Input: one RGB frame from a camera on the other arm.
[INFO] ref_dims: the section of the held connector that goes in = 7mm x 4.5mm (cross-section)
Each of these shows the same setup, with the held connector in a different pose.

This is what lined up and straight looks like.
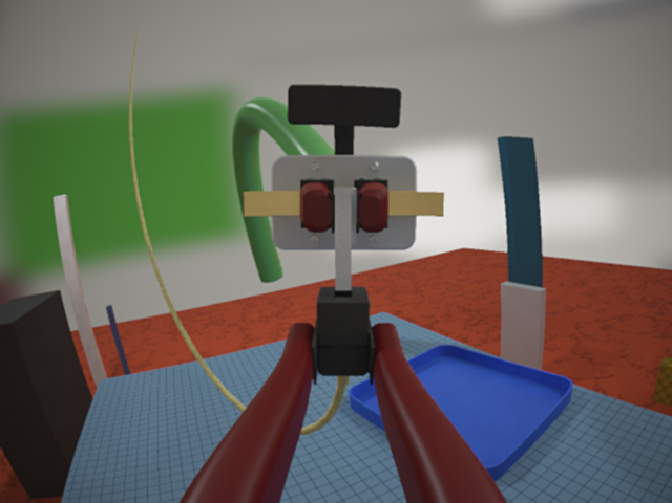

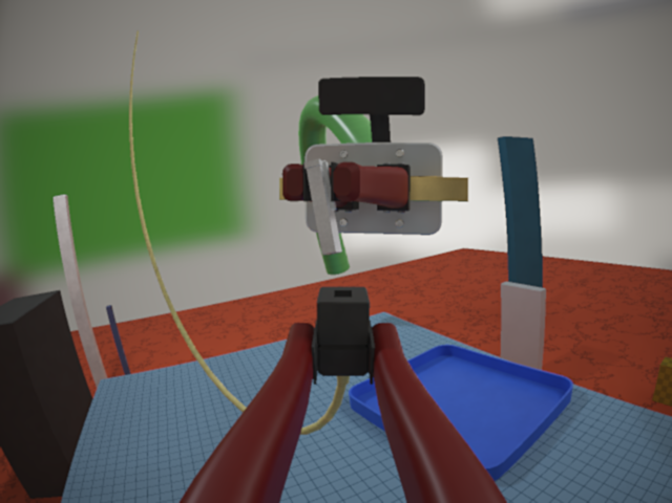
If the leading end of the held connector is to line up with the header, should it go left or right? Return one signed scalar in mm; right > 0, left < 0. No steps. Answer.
3.3
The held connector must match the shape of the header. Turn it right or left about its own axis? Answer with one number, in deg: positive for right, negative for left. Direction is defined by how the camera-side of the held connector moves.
13
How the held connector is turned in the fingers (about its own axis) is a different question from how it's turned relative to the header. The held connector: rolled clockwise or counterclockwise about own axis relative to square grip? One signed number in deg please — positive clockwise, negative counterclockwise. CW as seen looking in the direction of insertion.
1
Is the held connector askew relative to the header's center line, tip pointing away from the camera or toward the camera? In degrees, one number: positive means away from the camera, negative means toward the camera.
-12
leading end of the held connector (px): (332, 253)
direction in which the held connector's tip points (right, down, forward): [0.18, 0.98, -0.06]
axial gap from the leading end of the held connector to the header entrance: 10.8 mm

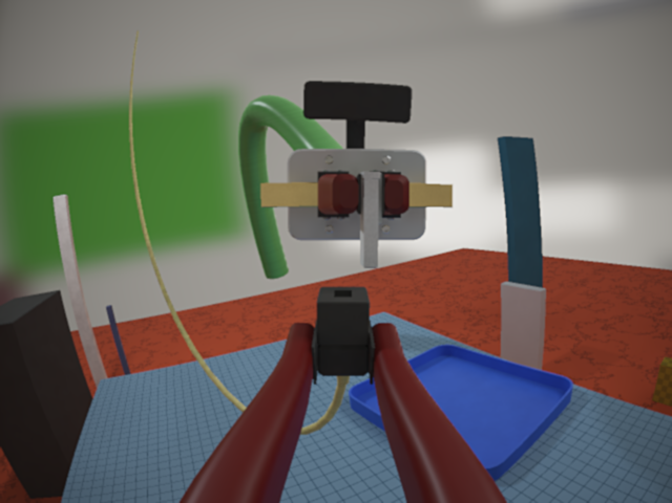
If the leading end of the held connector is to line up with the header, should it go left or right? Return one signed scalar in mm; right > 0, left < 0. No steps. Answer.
-7.8
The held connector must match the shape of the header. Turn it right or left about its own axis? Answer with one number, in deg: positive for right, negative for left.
-6
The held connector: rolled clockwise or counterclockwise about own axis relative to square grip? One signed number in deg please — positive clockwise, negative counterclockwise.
-6
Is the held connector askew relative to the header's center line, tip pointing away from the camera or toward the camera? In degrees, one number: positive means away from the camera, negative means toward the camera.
0
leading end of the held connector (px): (368, 266)
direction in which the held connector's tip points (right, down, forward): [0.00, 0.99, 0.13]
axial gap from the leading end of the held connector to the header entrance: 6.5 mm

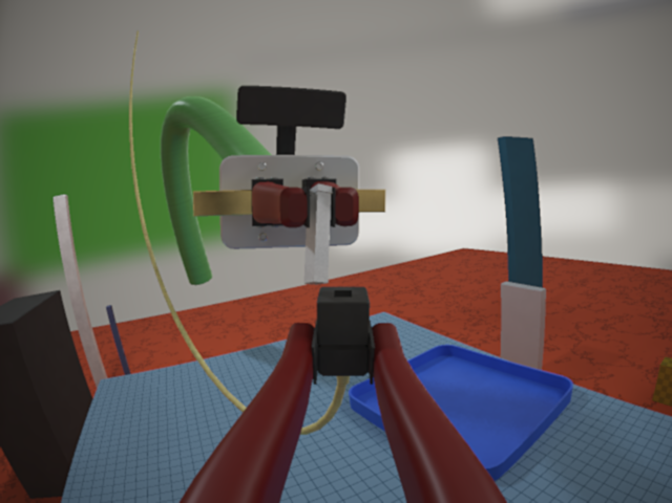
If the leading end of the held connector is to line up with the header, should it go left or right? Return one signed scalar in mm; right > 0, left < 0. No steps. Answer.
8.1
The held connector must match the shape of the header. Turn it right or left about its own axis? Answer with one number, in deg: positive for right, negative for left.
-30
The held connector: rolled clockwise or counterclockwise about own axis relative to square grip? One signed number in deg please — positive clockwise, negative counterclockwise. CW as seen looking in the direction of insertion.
-18
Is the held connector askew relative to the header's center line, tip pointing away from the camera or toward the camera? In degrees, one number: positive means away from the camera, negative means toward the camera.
-19
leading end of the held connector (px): (315, 283)
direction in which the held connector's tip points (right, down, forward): [-0.02, 0.98, -0.20]
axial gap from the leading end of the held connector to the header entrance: 2.9 mm
